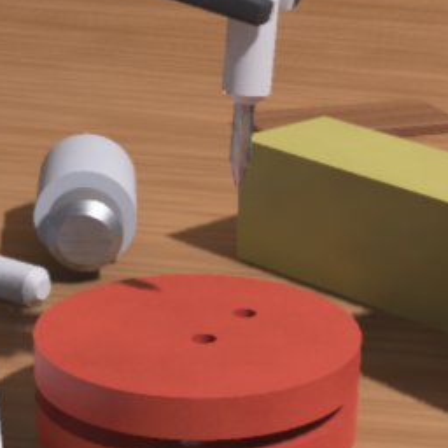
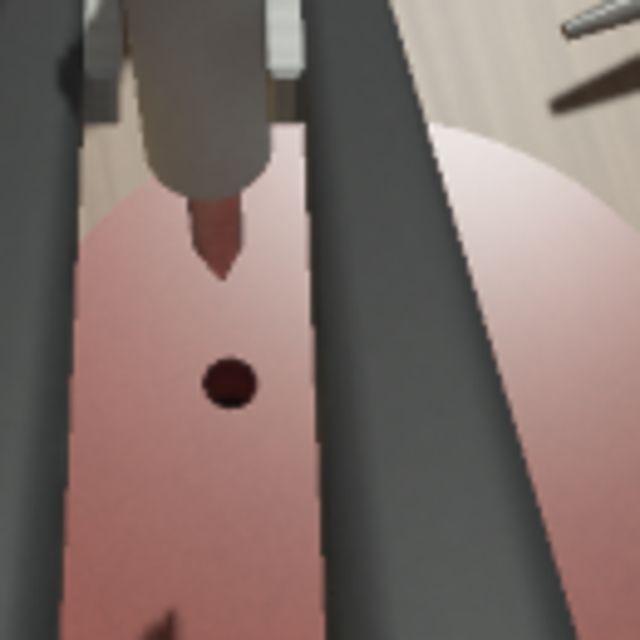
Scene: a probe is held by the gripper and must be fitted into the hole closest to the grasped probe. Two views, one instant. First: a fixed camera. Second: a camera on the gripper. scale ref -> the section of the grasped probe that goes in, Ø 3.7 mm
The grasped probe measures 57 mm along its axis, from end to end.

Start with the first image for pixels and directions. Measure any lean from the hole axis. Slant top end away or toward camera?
toward
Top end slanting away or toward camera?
away
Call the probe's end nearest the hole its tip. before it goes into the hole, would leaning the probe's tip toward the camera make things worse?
yes
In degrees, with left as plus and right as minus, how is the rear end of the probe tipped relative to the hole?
-4°
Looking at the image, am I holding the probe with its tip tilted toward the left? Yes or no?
Yes
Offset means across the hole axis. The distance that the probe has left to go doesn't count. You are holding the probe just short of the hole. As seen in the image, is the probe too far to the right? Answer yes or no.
No
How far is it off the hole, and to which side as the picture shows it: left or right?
1.7 mm to the left
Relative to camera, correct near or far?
Near
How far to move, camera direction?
1.6 mm toward the camera.
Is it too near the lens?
No
